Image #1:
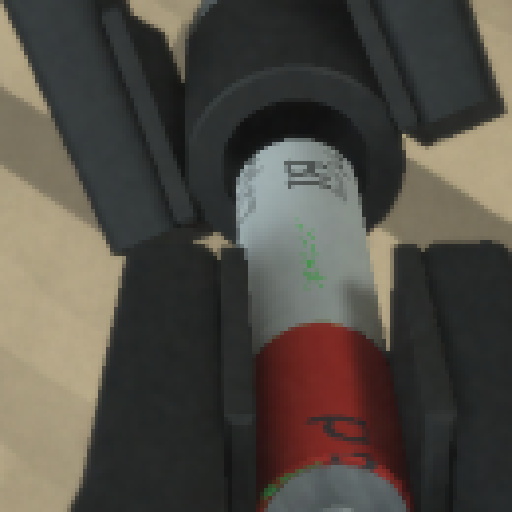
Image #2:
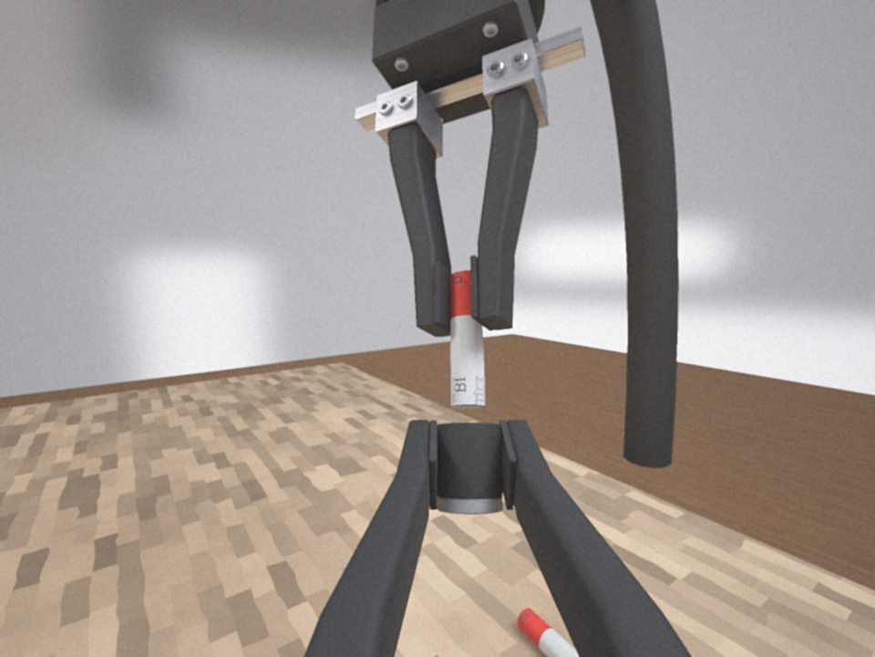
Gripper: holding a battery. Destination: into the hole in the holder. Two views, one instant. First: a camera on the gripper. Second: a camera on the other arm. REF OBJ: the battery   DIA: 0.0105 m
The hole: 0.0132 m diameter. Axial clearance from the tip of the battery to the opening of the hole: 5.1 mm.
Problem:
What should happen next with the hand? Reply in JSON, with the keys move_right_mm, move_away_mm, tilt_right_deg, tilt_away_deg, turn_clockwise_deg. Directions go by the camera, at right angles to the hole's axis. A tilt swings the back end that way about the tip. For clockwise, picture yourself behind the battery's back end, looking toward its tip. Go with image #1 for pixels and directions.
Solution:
{"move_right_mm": 0.2, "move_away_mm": 0.4, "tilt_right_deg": 0, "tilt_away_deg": 0, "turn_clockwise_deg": 0}
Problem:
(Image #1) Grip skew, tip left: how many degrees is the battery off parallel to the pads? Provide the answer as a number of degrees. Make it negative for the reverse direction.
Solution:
0
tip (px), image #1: [296, 191]
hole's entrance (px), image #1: [296, 166]
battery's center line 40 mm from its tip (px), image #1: [331, 487]
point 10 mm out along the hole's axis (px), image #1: [302, 224]
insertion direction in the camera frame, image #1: [-0.01, -0.32, 0.95]
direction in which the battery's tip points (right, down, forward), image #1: [-0.01, -0.32, 0.95]
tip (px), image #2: [468, 407]
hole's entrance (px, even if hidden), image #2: [468, 424]
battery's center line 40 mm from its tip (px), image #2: [465, 286]
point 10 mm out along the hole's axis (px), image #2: [467, 391]
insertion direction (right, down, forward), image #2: [0.00, 0.96, -0.27]
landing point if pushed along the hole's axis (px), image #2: [468, 424]
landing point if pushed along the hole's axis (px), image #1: [293, 163]
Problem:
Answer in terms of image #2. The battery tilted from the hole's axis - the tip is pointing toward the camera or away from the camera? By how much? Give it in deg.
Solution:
0°
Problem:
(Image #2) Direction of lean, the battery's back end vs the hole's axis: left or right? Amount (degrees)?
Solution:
0°
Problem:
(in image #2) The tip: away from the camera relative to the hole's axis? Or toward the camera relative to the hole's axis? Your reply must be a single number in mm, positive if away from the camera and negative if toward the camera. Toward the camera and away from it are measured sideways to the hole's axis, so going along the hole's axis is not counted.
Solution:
-0.4
